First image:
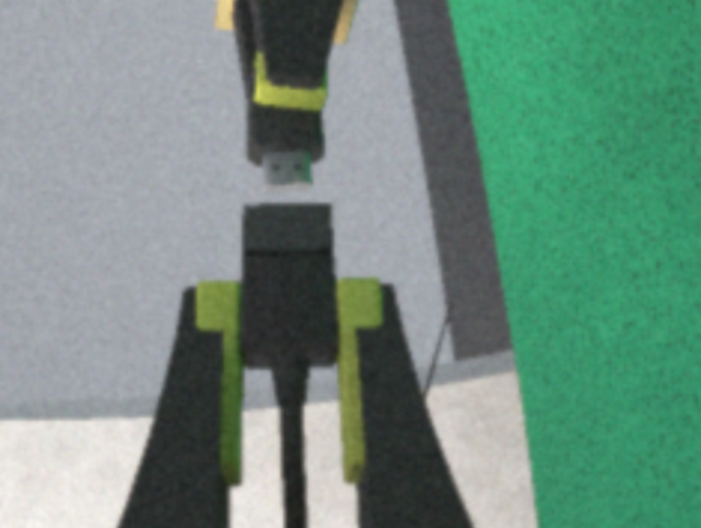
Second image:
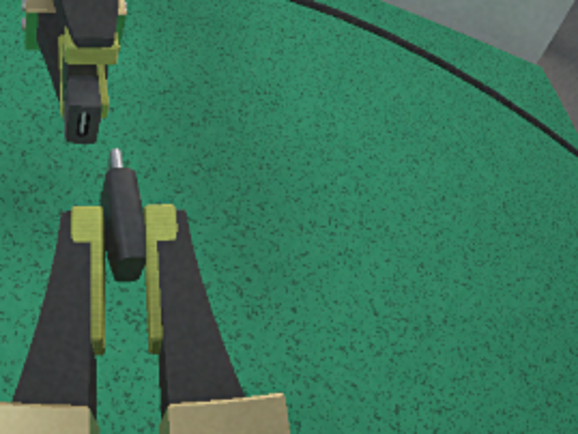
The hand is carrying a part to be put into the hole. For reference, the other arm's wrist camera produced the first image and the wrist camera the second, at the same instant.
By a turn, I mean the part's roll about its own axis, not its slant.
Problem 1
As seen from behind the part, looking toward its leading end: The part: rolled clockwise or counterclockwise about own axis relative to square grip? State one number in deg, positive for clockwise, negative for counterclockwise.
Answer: +10
